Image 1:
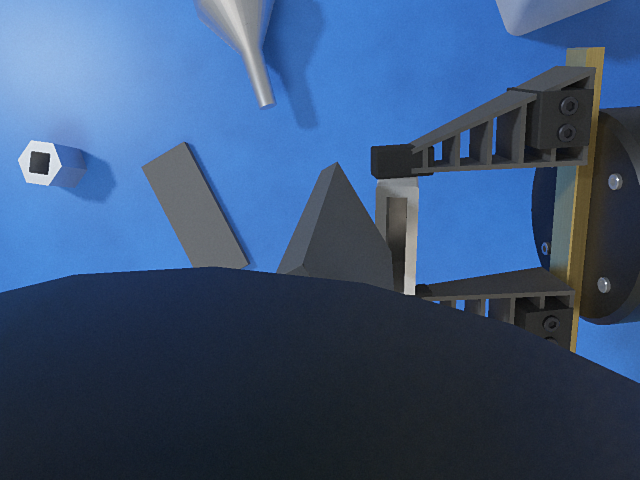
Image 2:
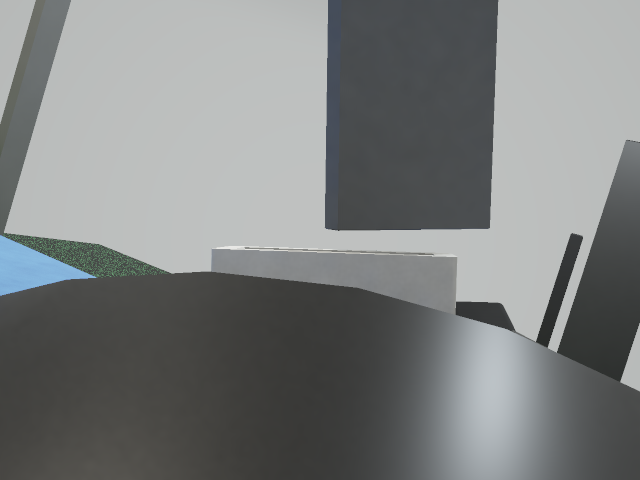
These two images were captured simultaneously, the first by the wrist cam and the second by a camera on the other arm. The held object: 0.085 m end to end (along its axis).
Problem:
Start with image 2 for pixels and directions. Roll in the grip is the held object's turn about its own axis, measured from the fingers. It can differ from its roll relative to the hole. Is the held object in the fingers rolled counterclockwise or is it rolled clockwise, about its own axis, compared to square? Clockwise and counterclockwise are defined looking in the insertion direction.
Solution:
Counterclockwise
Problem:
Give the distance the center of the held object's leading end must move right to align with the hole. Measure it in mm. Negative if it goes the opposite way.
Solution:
-13.1
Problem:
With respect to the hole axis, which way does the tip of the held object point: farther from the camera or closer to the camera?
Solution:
Farther
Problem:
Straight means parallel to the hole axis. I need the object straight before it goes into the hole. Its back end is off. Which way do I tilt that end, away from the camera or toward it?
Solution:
Away from the camera.
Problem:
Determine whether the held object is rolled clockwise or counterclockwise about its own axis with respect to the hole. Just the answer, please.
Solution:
Counterclockwise
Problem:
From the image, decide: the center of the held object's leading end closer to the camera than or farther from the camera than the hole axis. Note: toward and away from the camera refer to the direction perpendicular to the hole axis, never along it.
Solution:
Farther
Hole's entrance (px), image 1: (395, 248)
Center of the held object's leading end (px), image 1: (356, 211)
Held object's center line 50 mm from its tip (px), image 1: (349, 273)
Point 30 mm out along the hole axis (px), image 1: (393, 285)
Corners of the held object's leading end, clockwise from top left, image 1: (321, 170), (337, 161), (391, 251), (375, 260)
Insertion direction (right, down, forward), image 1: [0.14, -0.30, 0.94]
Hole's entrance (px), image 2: (334, 250)
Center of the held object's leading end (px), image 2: (410, 228)
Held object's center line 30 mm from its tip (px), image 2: (414, 63)
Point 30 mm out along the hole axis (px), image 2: (340, 71)
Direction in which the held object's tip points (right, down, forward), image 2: [-0.01, 1.00, 0.08]
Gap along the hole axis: 4.0 mm
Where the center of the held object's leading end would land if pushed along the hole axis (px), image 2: (409, 250)
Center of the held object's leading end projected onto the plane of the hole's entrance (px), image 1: (358, 208)
